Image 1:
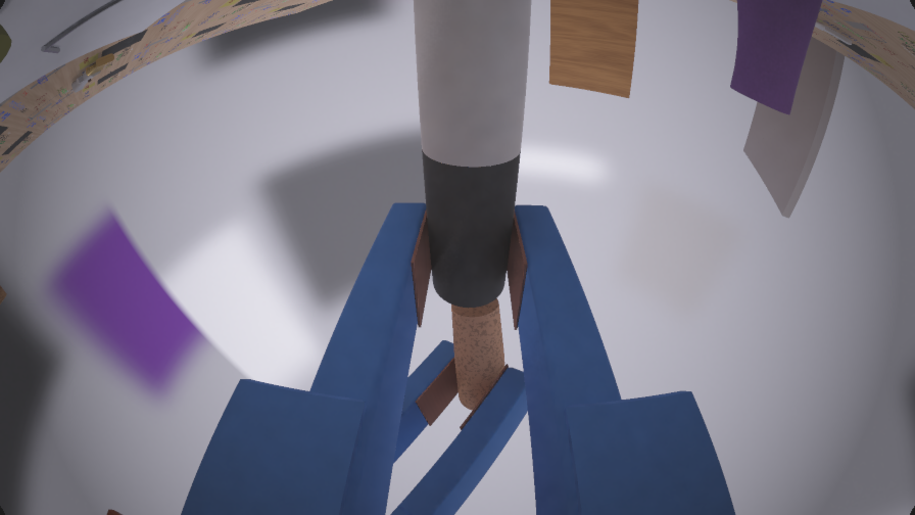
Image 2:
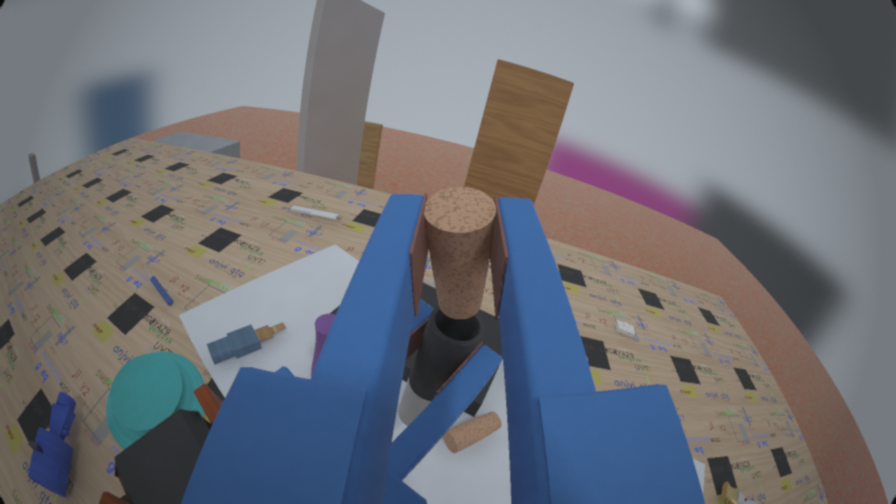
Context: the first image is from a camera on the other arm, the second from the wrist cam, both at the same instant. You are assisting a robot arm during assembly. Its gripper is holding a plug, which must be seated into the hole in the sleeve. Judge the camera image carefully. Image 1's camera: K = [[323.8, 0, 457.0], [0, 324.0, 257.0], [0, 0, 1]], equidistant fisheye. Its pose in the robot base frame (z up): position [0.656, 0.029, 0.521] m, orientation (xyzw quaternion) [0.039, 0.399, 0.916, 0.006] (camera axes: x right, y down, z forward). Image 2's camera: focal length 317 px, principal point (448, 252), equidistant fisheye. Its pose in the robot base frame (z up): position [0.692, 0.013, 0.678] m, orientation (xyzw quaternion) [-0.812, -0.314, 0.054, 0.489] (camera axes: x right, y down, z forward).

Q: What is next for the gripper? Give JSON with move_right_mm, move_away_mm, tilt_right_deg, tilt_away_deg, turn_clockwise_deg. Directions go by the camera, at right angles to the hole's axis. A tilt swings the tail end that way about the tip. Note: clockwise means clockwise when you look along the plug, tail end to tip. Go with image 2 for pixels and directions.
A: {"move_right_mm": 2.4, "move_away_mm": 0.0, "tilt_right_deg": 12, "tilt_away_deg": 18, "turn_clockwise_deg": 0}
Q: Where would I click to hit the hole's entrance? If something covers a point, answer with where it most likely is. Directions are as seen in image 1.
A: (468, 280)
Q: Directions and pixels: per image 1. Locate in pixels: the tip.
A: (475, 304)
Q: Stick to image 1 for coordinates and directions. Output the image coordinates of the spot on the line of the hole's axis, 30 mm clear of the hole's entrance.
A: (467, 334)
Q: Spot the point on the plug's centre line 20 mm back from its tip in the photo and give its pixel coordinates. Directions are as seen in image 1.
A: (479, 350)
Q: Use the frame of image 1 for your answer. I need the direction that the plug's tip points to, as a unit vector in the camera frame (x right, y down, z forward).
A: [-0.10, -0.92, -0.38]
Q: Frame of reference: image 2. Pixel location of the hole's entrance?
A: (457, 322)
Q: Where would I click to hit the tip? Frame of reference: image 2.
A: (460, 300)
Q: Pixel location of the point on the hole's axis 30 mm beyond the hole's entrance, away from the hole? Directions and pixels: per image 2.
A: (483, 261)
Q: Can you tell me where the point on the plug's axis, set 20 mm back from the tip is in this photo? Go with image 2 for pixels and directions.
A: (460, 264)
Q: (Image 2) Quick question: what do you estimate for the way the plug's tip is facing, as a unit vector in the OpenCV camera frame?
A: [0.03, 0.69, 0.73]
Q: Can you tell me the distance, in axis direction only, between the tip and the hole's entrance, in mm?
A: 10.7 mm
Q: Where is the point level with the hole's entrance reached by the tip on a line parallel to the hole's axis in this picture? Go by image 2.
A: (452, 320)
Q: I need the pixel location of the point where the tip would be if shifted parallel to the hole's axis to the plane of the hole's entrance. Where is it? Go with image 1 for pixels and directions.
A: (476, 282)
